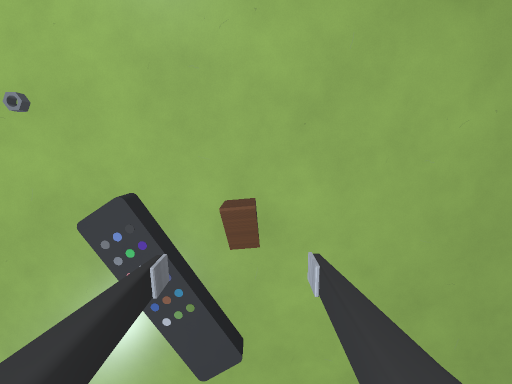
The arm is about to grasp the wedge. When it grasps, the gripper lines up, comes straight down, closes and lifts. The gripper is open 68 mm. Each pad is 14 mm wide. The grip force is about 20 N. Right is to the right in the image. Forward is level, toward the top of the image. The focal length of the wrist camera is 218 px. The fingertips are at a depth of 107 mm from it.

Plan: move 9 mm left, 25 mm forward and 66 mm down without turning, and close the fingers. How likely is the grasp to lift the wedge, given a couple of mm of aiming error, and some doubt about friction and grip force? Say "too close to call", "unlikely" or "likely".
unlikely
